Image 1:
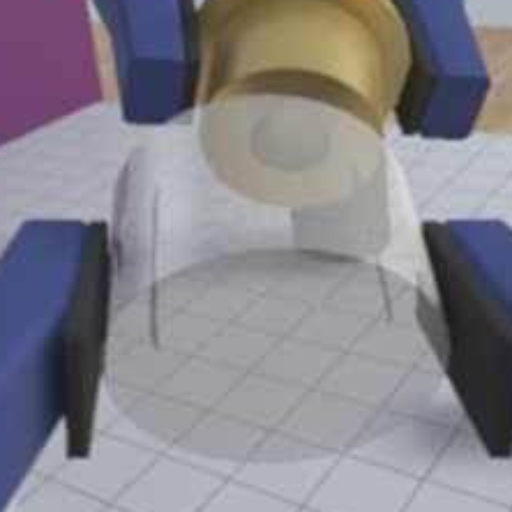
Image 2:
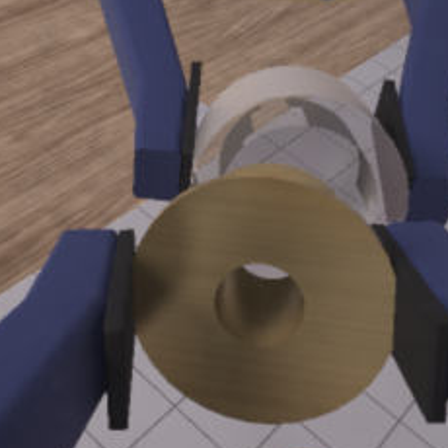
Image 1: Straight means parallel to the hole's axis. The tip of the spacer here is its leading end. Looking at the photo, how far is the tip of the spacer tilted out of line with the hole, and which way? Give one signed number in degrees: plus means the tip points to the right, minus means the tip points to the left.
-8°
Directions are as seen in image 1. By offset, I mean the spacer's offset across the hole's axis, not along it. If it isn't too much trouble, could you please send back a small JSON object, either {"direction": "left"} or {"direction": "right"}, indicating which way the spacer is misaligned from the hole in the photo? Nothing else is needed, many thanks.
{"direction": "right"}
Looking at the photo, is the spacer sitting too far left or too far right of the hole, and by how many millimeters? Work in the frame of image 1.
Too far right, 5.5 mm
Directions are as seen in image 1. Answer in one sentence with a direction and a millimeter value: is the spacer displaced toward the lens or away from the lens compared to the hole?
It is displaced 2.7 mm away from the lens.
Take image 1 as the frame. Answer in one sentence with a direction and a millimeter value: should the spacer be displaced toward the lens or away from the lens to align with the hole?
It should be displaced 2.7 mm toward the lens.
